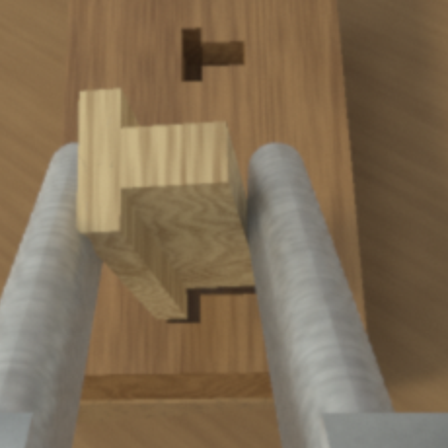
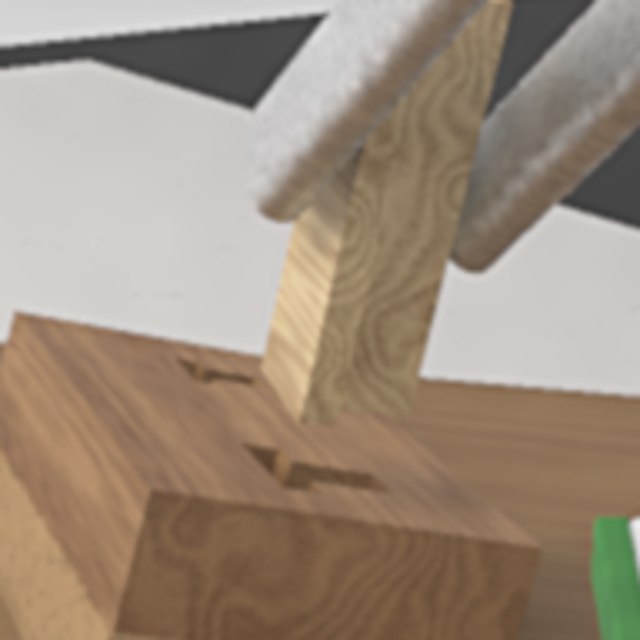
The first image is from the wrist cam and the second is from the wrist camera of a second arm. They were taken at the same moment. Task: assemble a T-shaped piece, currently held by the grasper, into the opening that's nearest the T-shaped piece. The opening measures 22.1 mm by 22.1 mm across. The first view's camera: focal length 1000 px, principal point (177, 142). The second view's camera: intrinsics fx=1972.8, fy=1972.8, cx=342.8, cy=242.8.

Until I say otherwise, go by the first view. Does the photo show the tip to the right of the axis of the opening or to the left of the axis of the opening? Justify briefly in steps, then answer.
Tip at (207, 265), opening at (218, 273)
Gap along the axis ≈ 13.7 mm
Pushed straight in, it lands at (208, 287)
Its miss has a component of 9.7 px left
Scale that way ≈ 4.63 px/mm
Offset = 9.7 / 4.63 = 2.1 mm
Answer: left
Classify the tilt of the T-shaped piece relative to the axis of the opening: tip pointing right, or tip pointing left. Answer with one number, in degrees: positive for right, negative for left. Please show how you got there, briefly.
Tip at (207, 265)
50 mm back along its center line: (171, 194)
If it were straight, that would be at (201, 155)
The difference has a component of 31.4 px left
At about 6.34 px/mm, that's 31.4 / 6.34 = 5.0 mm
Its tail end leans asin(5.0 / 50) = 6° that way, so its tip points right
Answer: 6
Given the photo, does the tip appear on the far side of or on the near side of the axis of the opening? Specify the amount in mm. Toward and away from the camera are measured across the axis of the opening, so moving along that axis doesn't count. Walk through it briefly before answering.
The first view: tip at (207, 265), opening at (218, 273)
The second view: tip at (340, 399), opening at (322, 474)
Let g be the gap along the axis, d the offset away from the first view's camera, and s the offset to the right in the first view
s ≈ -2.1 mm
In the first view it looks 1.5 mm out along the axis: 0.34 g + 0.94 d + 0.01 s = 1.5
In the second view it looks 12.3 mm out along the axis: 0.97 g + 0.23 d + 0.11 s = 12.3
Solving: g = 13.7 mm, d = -3.3 mm
Answer: near side, 3.3 mm
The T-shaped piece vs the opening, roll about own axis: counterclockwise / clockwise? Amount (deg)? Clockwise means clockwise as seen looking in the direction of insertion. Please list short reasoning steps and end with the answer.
Across its tip, its midline runs from (156, 267) to (259, 263)
Matched to the opening, that would run from (156, 267) to (259, 263)
So it's rolled about 0°
Answer: 0°
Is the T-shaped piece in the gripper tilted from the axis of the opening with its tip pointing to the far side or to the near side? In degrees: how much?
far side, 7°
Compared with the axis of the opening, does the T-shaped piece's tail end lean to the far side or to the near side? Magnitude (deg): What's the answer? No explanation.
near side, 7°
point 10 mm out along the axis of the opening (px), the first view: (217, 256)
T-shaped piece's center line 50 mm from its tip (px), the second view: (410, 103)
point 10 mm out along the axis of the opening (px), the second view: (338, 417)
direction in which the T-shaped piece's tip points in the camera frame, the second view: [-0.22, 0.93, 0.29]
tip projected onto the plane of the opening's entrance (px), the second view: (318, 479)
